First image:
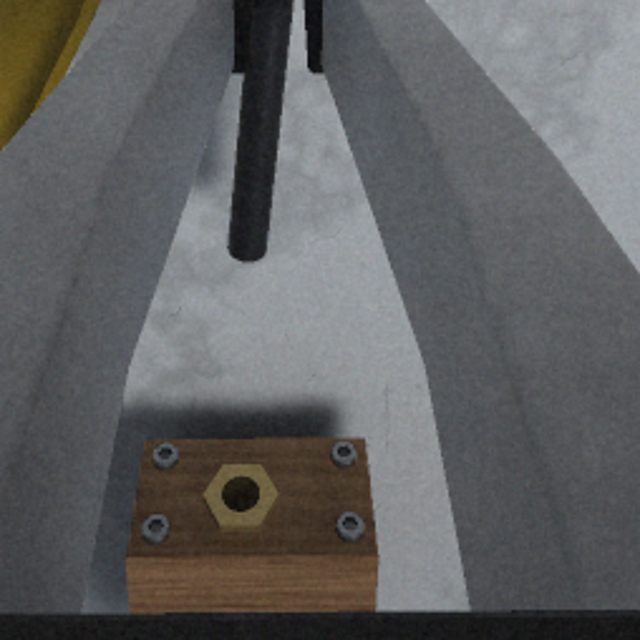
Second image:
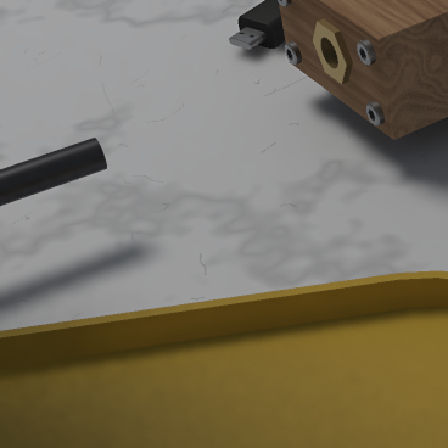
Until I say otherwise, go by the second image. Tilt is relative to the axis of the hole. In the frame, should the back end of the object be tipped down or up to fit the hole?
down
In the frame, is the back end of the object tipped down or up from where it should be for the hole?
up
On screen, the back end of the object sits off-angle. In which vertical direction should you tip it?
Down
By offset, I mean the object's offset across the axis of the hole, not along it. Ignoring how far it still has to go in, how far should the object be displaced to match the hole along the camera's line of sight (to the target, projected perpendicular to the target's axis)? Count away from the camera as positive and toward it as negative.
-3.3 mm
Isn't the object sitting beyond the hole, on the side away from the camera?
Yes
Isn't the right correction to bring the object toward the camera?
Yes
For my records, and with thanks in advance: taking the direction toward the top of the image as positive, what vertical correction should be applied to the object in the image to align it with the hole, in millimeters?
+2.0 mm
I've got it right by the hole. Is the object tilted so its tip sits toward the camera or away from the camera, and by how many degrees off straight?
Tip toward the camera, 4°
